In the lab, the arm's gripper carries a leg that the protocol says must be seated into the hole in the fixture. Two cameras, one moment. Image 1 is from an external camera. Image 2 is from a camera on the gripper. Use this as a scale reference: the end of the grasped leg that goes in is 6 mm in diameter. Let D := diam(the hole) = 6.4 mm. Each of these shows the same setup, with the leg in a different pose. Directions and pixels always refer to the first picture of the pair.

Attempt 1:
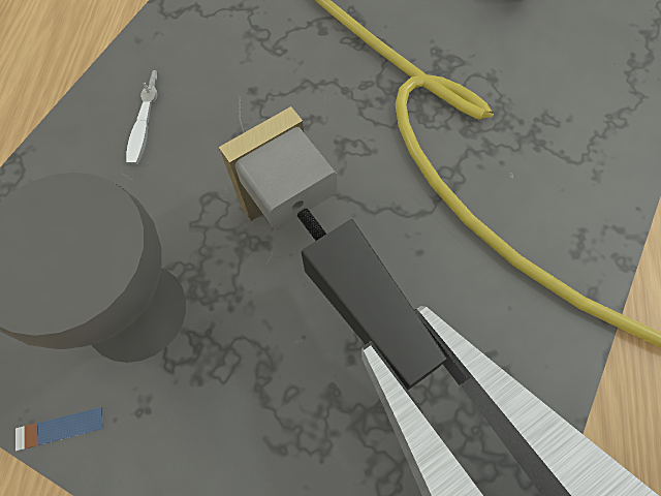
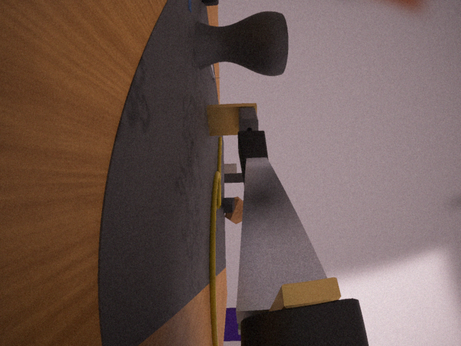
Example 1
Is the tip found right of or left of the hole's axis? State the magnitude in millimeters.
0.0 mm
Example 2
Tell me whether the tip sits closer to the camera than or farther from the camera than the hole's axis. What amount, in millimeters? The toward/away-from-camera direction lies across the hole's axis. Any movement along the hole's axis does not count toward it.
Farther, 0.1 mm
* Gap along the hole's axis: 4.0 mm

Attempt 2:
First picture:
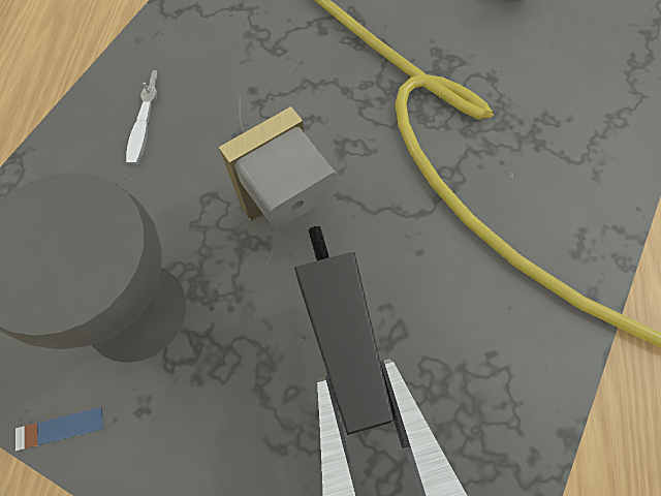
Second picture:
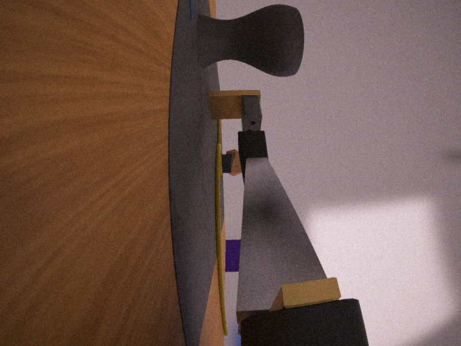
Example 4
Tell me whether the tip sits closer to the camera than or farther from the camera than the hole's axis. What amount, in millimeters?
Farther, 4.2 mm
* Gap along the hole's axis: 12.0 mm

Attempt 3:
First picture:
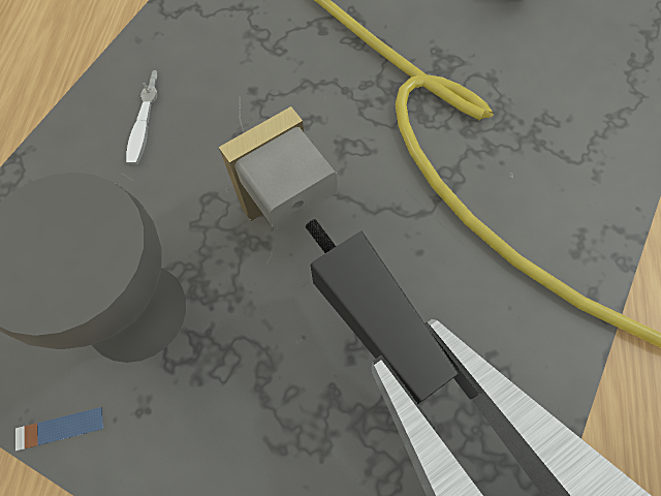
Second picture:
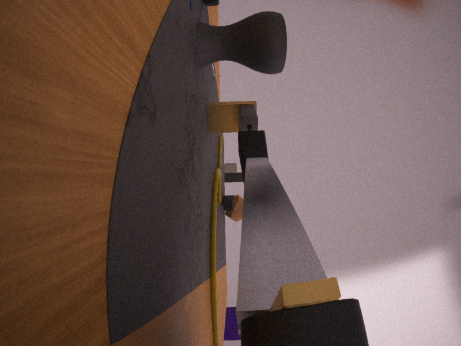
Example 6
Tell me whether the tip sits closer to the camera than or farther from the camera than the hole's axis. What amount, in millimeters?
Farther, 0.2 mm
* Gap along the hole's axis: 10.6 mm

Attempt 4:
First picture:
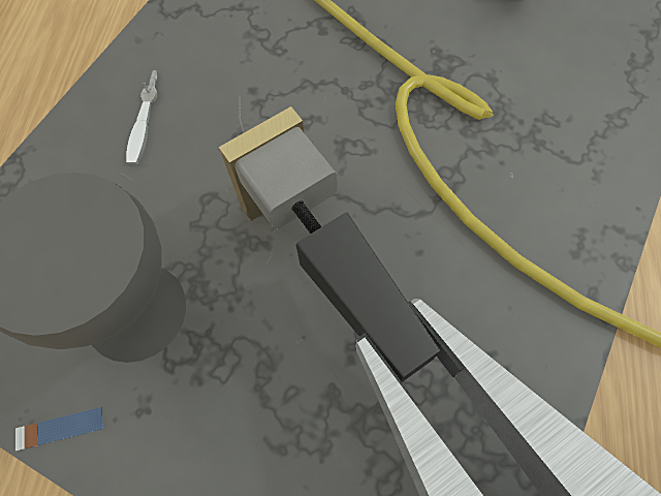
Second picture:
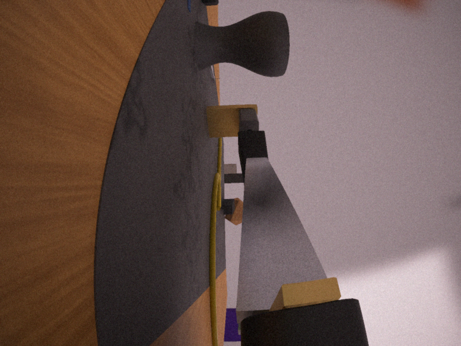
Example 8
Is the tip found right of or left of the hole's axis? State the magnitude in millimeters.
0.0 mm
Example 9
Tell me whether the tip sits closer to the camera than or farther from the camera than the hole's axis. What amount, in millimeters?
0.0 mm
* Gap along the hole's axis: 0.1 mm

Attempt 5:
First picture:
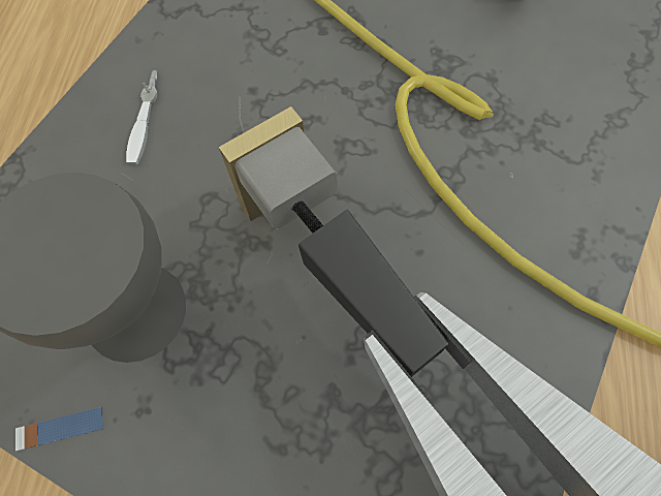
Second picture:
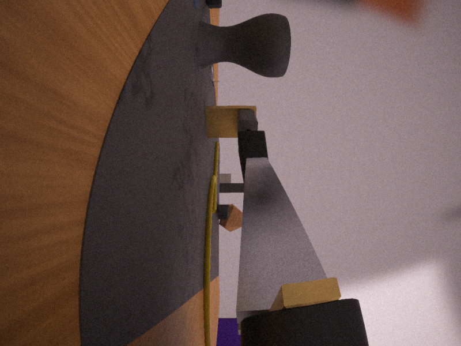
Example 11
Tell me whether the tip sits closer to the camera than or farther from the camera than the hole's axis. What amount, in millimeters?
Closer, 1.3 mm
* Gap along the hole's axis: 0.5 mm

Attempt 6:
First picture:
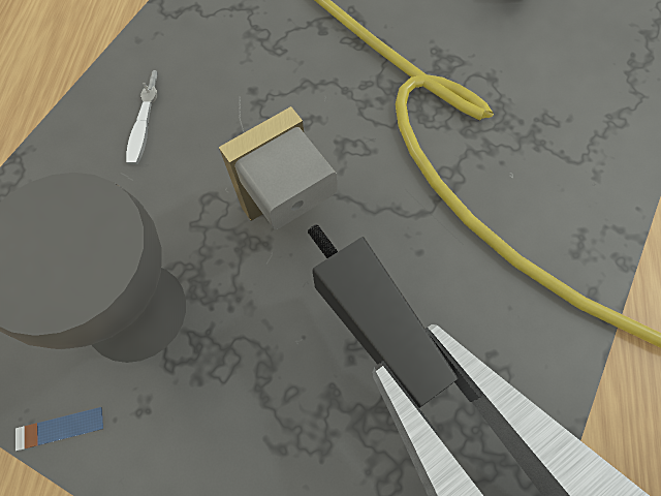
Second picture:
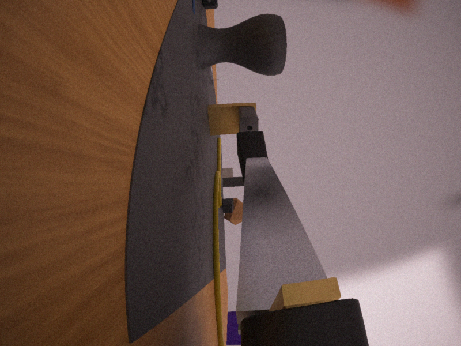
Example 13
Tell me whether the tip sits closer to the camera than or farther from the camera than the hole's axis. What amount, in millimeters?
Farther, 3.0 mm
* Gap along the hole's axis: 12.0 mm
